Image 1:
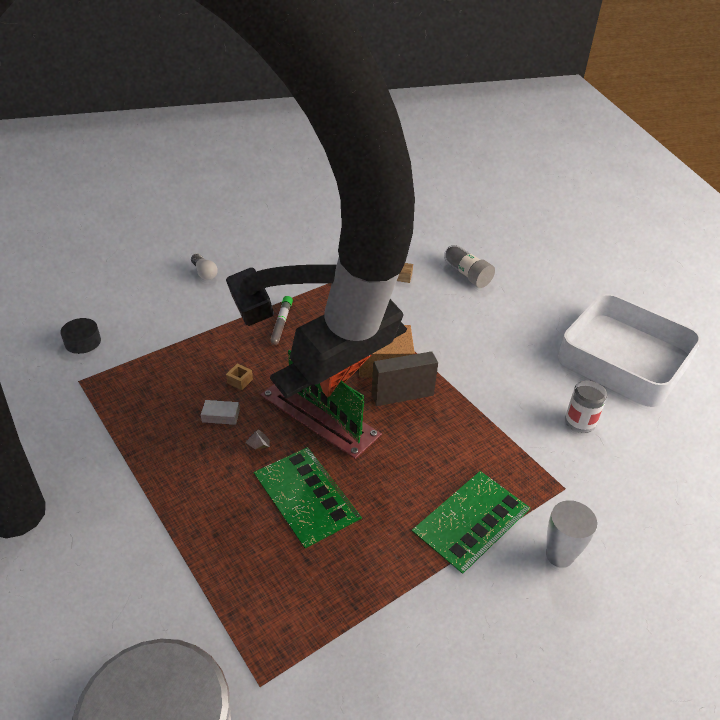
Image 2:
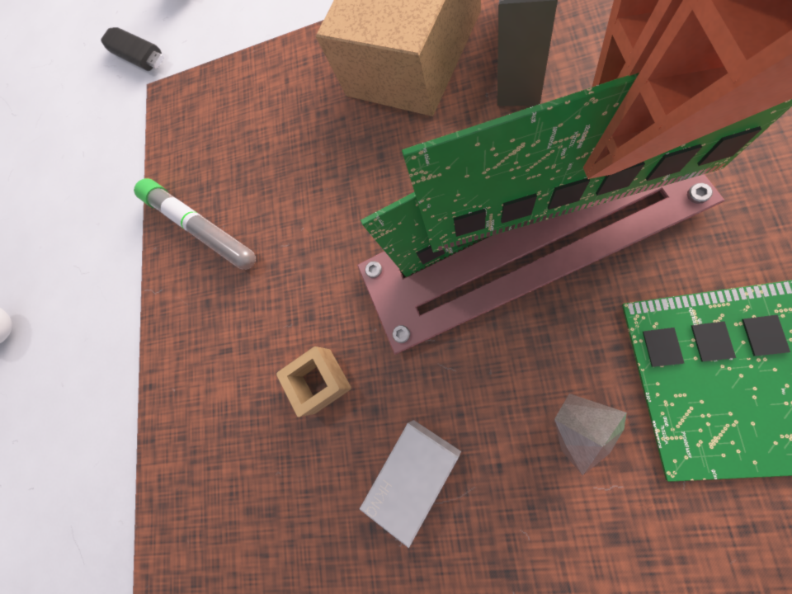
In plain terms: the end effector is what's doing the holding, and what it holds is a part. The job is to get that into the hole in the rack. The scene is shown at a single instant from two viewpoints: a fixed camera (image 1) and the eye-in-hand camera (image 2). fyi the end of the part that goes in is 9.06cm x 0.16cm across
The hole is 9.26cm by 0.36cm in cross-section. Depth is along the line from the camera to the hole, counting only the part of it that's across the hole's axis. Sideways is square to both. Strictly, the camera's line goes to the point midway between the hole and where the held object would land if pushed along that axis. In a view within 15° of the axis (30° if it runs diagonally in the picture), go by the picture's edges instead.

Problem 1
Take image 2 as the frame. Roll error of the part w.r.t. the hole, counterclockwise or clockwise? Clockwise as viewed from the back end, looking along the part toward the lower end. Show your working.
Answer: Across its lower end, its midline runs from (439, 248) to (713, 169)
Matched to the hole, that would run from (446, 268) to (700, 149)
So it's rolled about 10° clockwise
So: clockwise

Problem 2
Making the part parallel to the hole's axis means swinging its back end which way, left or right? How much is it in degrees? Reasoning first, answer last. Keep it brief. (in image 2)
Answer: Lower end at (569, 210)
10 mm back along its center line: (577, 195)
If it were straight, that would be at (576, 196)
The difference has a component of 1.0 px right
At about 3.61 px/mm, that's 1.0 / 3.61 = 0.3 mm
Its back end leans asin(0.3 / 10) = 2° that way, so its lower end points left
So: 2 degrees left

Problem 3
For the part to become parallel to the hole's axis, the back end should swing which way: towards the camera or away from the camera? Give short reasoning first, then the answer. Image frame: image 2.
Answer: Lower end at (569, 210)
10 mm back along its center line: (577, 195)
If it were straight, that would be at (576, 196)
The difference has a component of 1.4 px away from the camera
At about 3.23 px/mm, that's 1.4 / 3.23 = 0.4 mm
Its back end leans asin(0.4 / 10) = 2° that way, so its lower end points towards the camera
So: towards

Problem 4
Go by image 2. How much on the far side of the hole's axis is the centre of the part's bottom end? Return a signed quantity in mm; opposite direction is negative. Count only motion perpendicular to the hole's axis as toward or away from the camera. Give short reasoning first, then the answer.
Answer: Image 2: lower end at (569, 210), hole at (535, 254)
Image 1: lower end at (327, 412), hole at (314, 418)
Let g be the gap along the axis, d the offset away from image 2's camera, and s the offset to the right in image 2
s ≈ 4.9 mm
In image 2 it looks 16.0 mm out along the axis: 0.32 g + 0.95 d - 0.05 s = 16.0
In image 1 it looks 5.1 mm out along the axis: 0.68 g - 0.01 d - 0.74 s = 5.1
Solving: g = 13.0 mm, d = 12.7 mm
So: 12.7

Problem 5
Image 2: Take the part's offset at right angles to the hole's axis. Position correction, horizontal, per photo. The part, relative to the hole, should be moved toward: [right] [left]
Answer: Left

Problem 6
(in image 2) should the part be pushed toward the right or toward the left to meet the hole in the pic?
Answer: toward the left

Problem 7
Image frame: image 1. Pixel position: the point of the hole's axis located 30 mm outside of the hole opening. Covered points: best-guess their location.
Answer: (313, 396)

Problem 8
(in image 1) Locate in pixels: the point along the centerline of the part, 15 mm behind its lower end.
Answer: (328, 401)

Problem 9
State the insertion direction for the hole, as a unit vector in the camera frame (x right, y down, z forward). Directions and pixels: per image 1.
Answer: [-0.03, 0.72, 0.69]

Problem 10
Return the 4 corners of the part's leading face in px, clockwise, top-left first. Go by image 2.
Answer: (438, 246), (712, 166), (714, 171), (439, 250)

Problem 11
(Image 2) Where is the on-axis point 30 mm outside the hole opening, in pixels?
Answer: (547, 220)

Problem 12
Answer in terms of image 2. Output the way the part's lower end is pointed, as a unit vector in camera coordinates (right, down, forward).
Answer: [0.20, 0.24, 0.95]

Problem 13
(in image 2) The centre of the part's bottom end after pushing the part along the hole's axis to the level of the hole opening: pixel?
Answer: (562, 226)

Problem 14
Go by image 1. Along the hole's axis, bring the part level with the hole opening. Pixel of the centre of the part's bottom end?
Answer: (327, 422)

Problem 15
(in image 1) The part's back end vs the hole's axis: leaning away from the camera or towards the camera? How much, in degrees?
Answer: 2 degrees towards

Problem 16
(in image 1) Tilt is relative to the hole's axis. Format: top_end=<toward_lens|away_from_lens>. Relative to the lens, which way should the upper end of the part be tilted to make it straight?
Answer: top_end=away_from_lens

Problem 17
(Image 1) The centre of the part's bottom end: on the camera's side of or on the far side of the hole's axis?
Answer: camera's side
